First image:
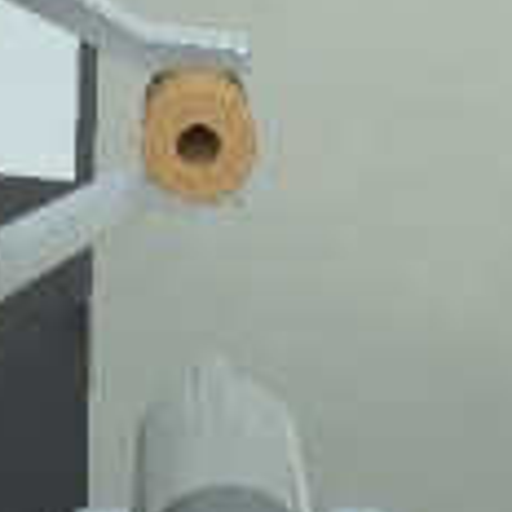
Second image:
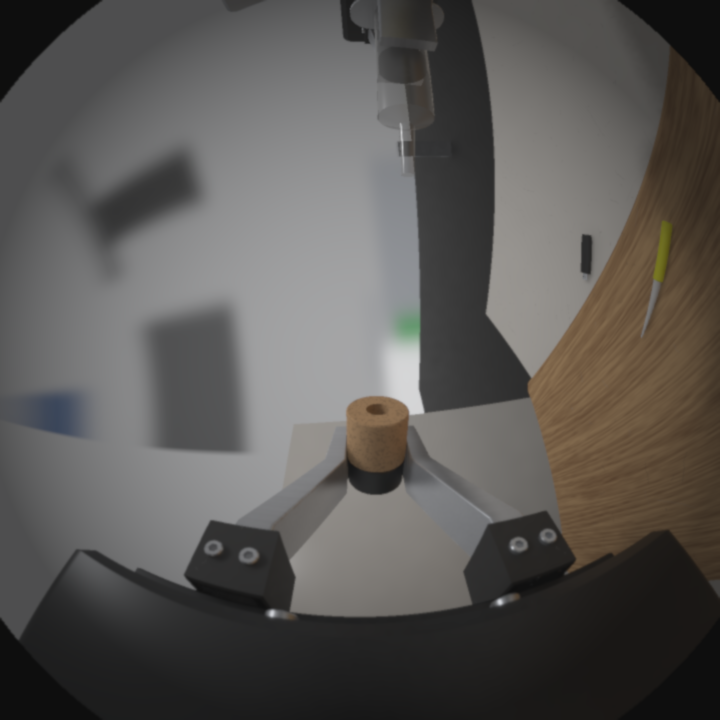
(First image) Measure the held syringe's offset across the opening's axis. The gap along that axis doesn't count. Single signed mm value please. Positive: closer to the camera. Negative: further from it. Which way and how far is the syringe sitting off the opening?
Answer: -7.5

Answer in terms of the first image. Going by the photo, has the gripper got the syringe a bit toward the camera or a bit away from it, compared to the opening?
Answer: A bit away from the camera, 7.5 mm.

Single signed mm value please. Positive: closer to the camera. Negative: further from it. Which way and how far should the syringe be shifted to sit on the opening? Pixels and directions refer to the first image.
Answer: 7.5
